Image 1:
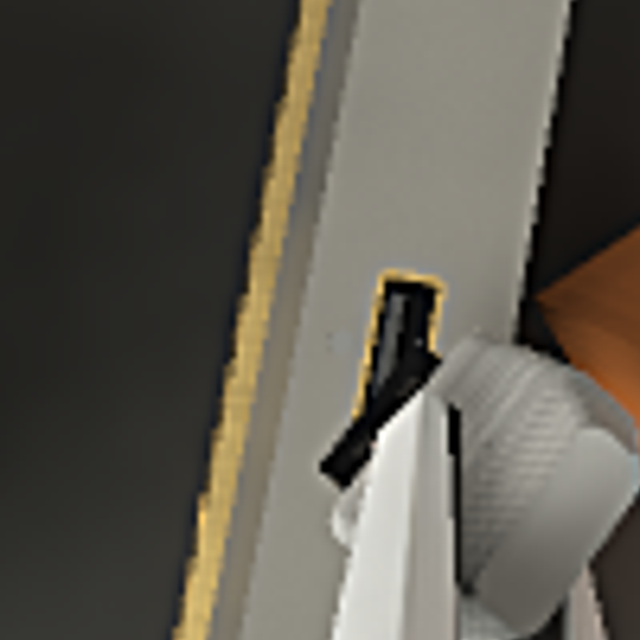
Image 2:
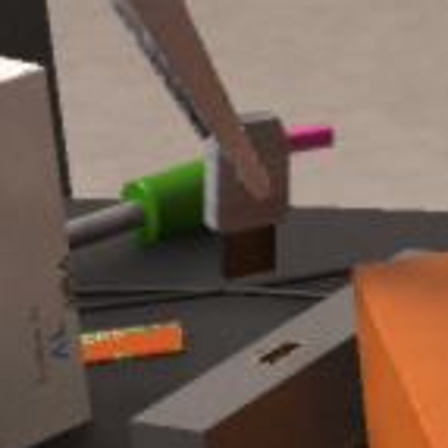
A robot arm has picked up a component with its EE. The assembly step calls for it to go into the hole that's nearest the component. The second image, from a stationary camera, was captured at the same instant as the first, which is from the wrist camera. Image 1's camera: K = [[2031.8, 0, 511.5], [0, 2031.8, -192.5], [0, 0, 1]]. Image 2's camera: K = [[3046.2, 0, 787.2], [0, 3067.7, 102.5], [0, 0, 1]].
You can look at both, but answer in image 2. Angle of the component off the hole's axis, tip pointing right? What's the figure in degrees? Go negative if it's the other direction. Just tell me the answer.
-6
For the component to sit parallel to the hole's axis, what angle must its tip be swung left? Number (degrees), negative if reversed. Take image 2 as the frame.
-6
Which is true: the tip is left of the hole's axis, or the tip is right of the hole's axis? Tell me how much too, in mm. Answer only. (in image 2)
left, 5 mm
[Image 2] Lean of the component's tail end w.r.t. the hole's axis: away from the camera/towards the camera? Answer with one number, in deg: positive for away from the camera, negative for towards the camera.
-5
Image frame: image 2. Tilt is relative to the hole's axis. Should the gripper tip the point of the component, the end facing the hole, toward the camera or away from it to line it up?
Toward the camera
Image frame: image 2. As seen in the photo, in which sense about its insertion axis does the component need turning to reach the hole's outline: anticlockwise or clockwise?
anticlockwise
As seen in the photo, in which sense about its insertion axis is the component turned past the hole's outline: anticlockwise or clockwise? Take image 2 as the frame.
clockwise
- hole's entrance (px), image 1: (399, 351)
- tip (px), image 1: (386, 421)
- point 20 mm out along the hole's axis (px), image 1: (441, 383)
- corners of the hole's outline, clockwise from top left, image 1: (385, 276), (438, 285), (413, 426), (359, 418)
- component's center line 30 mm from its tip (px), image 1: (524, 507)
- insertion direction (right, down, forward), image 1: [-0.22, 0.13, 0.97]
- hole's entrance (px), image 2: (279, 352)
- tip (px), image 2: (246, 272)
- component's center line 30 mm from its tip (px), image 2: (248, 144)
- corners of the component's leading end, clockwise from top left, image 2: (217, 273), (267, 263), (276, 271), (226, 280)
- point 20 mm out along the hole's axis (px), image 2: (270, 267)
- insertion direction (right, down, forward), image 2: [0.06, 0.95, 0.29]
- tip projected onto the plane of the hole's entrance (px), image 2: (256, 356)
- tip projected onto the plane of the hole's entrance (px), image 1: (350, 384)
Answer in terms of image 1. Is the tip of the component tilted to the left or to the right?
The tip is tilted to the left.
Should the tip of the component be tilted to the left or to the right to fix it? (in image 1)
The tip should be tilted to the right.
